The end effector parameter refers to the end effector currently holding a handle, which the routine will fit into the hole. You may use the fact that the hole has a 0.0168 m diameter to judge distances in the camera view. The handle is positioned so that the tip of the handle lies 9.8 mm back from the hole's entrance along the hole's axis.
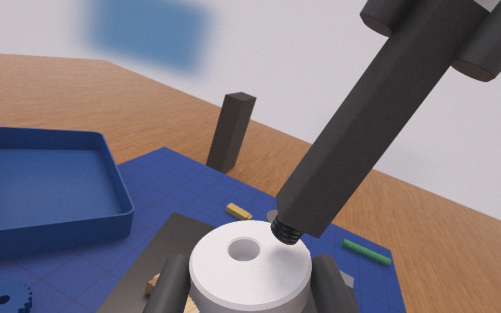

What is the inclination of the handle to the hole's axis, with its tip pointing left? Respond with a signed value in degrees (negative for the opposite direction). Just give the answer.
27
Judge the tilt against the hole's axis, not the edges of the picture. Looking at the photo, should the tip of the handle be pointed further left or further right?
It should be pointed further right.
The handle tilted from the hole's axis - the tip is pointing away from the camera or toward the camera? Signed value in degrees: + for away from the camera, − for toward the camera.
2
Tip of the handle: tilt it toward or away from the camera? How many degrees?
Toward, 2°
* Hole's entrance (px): (243, 248)
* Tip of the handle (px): (283, 233)
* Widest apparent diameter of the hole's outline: 32 px
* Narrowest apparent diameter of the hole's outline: 22 px
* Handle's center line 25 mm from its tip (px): (310, 196)
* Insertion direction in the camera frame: [0.00, 0.93, 0.38]
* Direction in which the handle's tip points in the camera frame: [-0.46, 0.80, 0.39]
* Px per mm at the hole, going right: 1.9
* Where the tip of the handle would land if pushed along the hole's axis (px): (282, 249)
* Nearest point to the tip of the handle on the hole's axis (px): (243, 232)
